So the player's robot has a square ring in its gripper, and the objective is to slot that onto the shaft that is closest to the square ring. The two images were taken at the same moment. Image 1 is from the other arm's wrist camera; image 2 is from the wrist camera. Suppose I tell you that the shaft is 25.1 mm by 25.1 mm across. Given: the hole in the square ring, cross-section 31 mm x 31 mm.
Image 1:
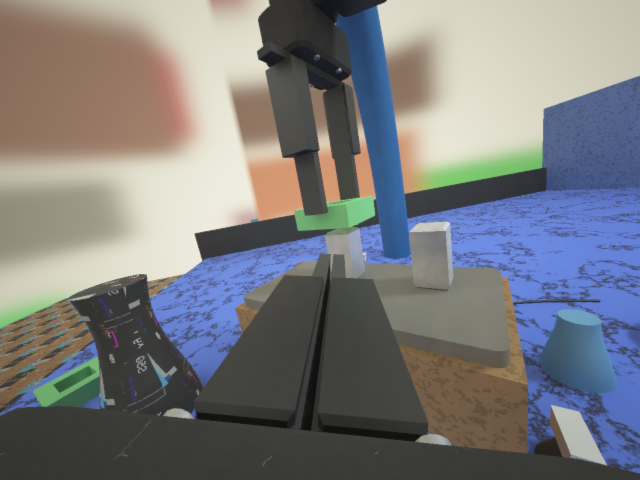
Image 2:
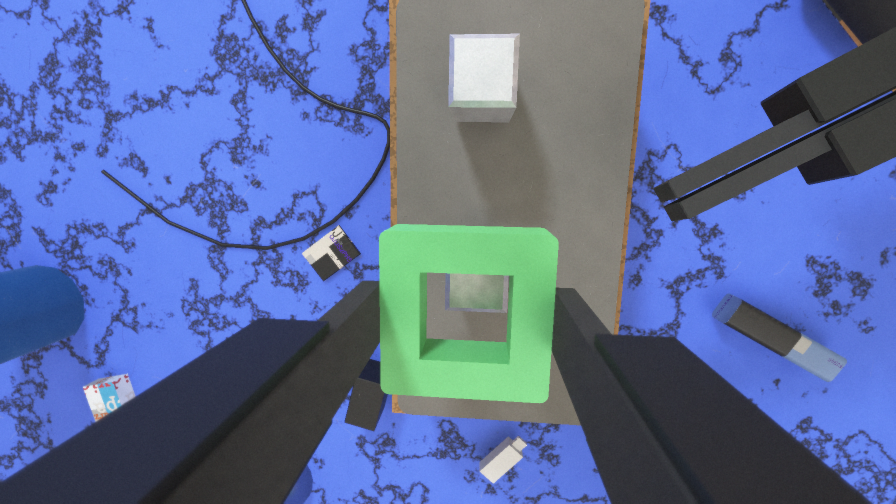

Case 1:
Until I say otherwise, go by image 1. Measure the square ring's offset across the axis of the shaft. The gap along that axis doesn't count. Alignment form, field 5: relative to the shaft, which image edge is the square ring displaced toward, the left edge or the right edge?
Left edge
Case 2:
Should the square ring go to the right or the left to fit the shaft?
It should go to the right.
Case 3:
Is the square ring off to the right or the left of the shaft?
It's off to the left.
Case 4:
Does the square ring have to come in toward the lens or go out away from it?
in
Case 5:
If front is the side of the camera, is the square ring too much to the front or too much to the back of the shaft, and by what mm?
Too much to the back, 6 mm.
